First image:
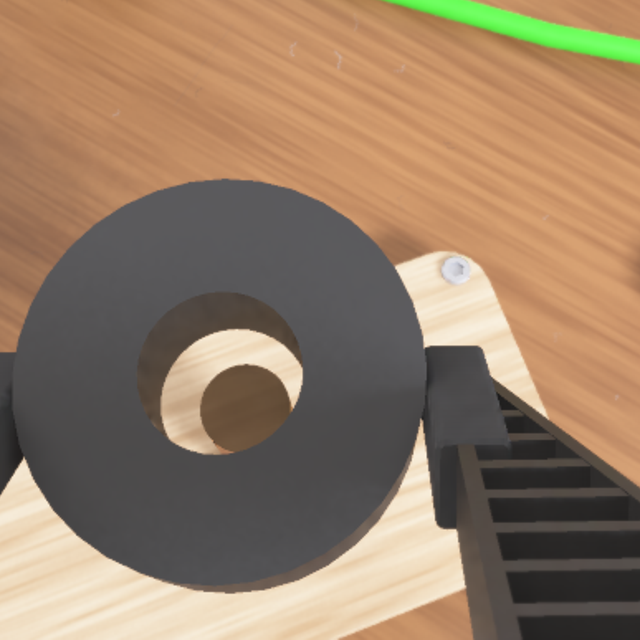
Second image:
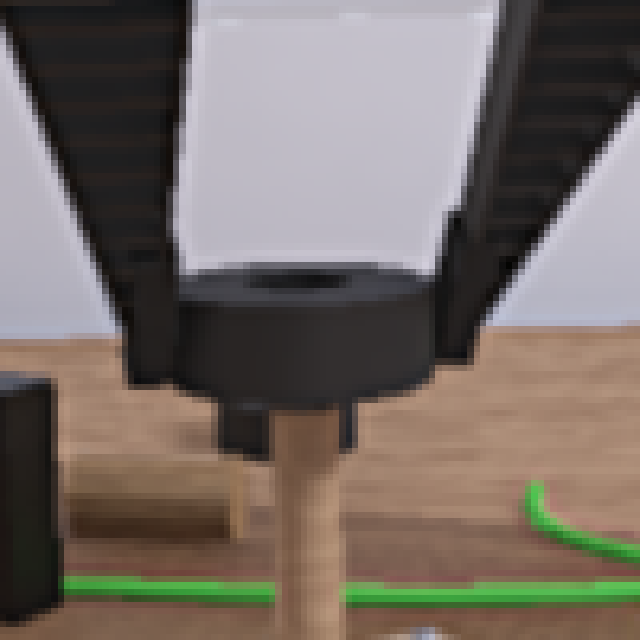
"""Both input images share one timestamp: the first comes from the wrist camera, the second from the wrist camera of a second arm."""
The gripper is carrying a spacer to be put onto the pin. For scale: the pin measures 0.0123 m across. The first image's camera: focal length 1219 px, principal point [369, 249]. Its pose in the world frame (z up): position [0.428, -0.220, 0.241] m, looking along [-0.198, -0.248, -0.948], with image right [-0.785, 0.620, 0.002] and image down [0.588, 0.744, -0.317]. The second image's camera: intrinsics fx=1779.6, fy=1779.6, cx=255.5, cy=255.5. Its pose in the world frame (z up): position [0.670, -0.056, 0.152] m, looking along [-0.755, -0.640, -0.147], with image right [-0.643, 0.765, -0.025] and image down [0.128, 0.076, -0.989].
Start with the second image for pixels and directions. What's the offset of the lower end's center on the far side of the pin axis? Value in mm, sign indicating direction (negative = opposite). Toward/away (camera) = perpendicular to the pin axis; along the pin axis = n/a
0
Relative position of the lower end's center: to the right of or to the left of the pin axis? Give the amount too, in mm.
1 mm left
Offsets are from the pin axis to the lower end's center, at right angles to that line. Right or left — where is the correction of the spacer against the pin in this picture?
Right
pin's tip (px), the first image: [245, 408]
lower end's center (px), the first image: [235, 401]
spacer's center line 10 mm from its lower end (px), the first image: [227, 385]
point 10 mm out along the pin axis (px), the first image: [237, 393]
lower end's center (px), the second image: [300, 377]
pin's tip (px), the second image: [304, 406]
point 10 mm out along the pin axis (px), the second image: [303, 352]
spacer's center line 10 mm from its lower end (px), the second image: [299, 323]
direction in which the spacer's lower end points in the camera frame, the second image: [0.02, 0.99, 0.15]
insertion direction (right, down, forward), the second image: [0.02, 0.99, 0.15]
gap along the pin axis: 5 mm
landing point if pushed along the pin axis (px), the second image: [300, 407]
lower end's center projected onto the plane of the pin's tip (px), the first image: [239, 409]
